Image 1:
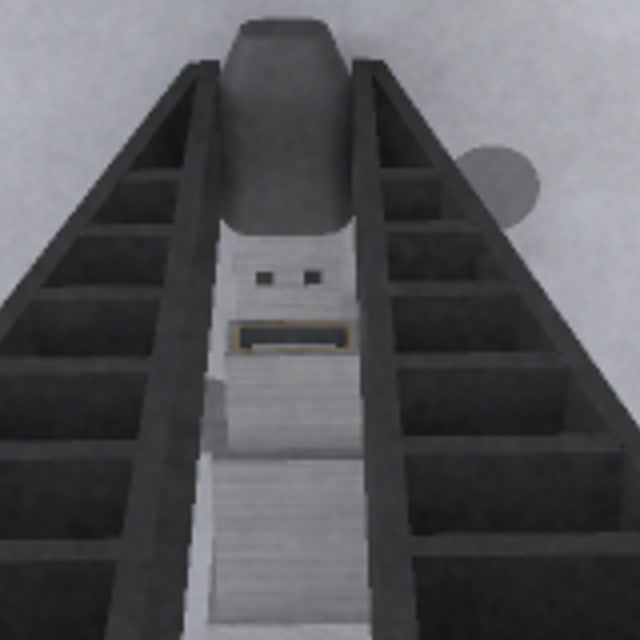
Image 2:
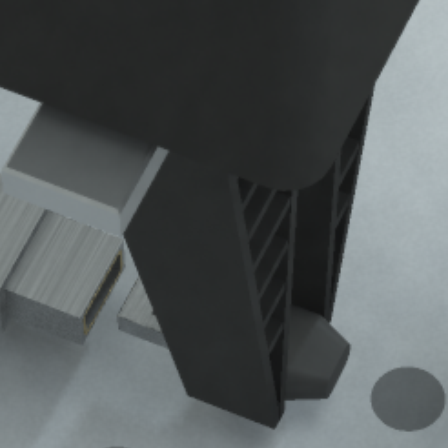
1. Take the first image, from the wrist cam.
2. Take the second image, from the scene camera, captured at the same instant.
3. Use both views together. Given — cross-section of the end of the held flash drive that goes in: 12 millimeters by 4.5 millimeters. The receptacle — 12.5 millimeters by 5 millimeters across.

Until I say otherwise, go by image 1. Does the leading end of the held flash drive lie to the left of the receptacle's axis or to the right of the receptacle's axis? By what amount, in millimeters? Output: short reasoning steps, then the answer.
Tip at (290, 311), receptacle at (293, 337)
Gap along the axis ≈ 5.3 mm
Pushed straight in, it lands at (290, 351)
Its miss has a component of 3.1 px to the left
Scale that way ≈ 8.63 px/mm
Offset = 3.1 / 8.63 = 0.4 mm
=> Left, 0.4 mm
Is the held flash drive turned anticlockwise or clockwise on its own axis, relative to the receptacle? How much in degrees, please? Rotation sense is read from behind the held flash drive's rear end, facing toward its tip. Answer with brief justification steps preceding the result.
Across its tip, its midline runs from (237, 312) to (342, 311)
Matched to the receptacle, that would run from (237, 312) to (342, 310)
So it's rolled about 0°
=> 0°
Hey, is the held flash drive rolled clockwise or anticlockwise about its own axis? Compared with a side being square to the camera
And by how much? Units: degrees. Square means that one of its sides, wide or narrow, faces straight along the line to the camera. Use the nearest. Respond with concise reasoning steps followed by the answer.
Across its tip, its midline runs from (237, 312) to (342, 311)
Square to the camera, that would run from (237, 312) to (342, 310)
So it's rolled about 1° clockwise
=> Clockwise, 1°
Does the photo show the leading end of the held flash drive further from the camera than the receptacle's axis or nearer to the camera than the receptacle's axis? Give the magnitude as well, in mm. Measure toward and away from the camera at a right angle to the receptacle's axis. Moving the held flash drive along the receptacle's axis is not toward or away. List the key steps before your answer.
Image 1: tip at (290, 311), receptacle at (293, 337)
Image 2: tip at (133, 292), receptacle at (102, 292)
Let g be the gap along the axis, d the offset away from image 1's camera, and s the offset to the right in image 1
s ≈ -0.4 mm
In image 1 it looks 2.9 mm out along the axis: 0.85 g + 0.53 d = 2.9
In image 2 it looks -1.7 mm across the axis (down is positive): 0.46 d + 0.89 s = -1.7
Solving: g = 5.2 mm, d = -2.9 mm
=> Nearer, 2.9 mm
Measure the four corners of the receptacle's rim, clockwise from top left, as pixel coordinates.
(240, 326), (346, 325), (347, 348), (239, 349)
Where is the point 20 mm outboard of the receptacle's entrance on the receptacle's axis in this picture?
(290, 184)
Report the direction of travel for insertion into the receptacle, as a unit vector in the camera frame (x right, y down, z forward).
[0.01, 0.91, 0.42]
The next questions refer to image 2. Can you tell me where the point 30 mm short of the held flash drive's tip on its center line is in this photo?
(309, 360)
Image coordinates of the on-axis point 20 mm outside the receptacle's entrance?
(219, 337)
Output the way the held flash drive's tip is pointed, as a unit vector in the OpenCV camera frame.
[-0.91, -0.36, 0.22]
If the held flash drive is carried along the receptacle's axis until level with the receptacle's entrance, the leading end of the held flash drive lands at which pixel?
(102, 281)
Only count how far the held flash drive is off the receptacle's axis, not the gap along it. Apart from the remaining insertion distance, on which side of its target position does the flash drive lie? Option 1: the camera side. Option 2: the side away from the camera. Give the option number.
1
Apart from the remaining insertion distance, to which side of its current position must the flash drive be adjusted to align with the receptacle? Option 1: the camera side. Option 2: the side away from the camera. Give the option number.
2
